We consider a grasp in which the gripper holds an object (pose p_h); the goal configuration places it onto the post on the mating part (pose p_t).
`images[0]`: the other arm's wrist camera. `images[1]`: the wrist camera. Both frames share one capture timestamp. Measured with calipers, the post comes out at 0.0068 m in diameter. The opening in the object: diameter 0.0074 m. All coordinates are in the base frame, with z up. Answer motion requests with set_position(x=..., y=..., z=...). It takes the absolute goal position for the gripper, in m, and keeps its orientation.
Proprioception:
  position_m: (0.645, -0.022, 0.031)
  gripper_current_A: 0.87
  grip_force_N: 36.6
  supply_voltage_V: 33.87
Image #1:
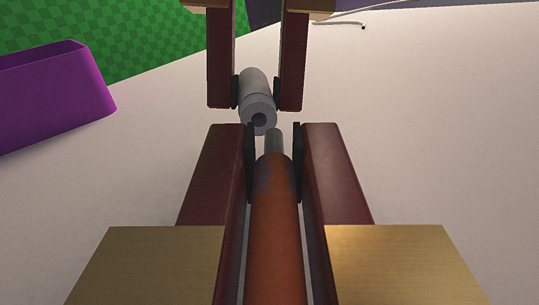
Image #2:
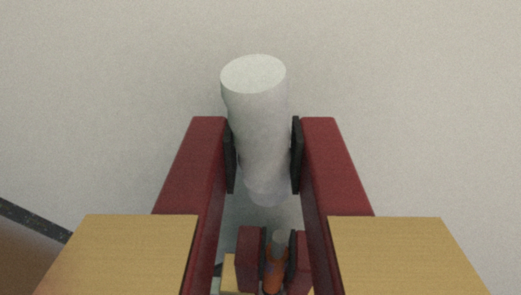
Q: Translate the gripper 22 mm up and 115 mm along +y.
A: set_position(x=0.645, y=0.093, z=0.053)
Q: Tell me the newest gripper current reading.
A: 0.87 A
